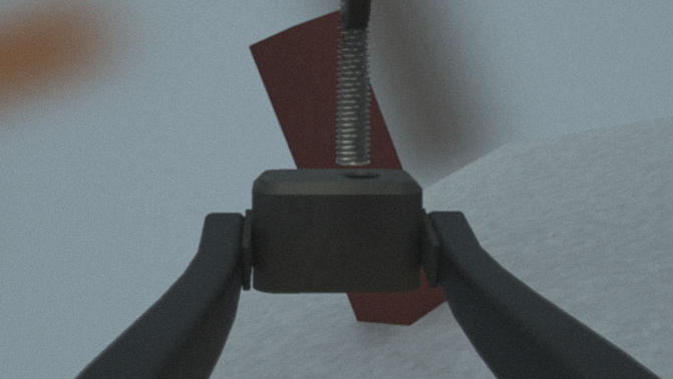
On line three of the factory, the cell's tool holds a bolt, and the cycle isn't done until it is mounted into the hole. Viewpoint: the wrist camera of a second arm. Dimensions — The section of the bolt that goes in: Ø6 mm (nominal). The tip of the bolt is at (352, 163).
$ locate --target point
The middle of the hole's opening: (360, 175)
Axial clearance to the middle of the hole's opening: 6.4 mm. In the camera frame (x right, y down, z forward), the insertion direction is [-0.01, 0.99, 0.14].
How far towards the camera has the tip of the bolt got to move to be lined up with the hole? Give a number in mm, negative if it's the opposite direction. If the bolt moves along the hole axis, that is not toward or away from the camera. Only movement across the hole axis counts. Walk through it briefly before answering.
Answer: Tip at (352, 163), hole at (360, 175)
Gap along the axis ≈ 6.4 mm
Pushed straight in, it lands at (352, 199)
Its miss has a component of 24.3 px nearer to the camera
Scale that way ≈ 1.05 px/mm
Offset = 24.3 / 1.05 = 23.1 mm
So: -23.1

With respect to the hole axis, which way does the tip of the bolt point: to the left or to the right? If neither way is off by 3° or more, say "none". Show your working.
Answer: Tip at (352, 163)
20 mm back along its center line: (354, 45)
If it were straight, that would be at (354, 45)
The difference has a component of 0.0 px to the right
At about 5.97 px/mm, that's 0.0 / 5.97 = 0.0 mm
Its back end leans asin(0.0 / 20) = 0° that way
So: none

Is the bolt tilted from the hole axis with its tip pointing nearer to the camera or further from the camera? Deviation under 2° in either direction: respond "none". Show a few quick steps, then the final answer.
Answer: If it were straight, the bolt would be seen about 80° from end-on
It's seen about 80° from end-on
Its back end leans 80 - 80 = 0°
So: none

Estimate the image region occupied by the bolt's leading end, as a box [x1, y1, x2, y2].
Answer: [335, 160, 369, 165]

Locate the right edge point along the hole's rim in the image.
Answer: (378, 175)

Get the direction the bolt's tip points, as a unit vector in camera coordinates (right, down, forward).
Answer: [-0.01, 0.99, 0.14]

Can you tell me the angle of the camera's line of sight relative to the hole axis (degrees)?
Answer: 80°
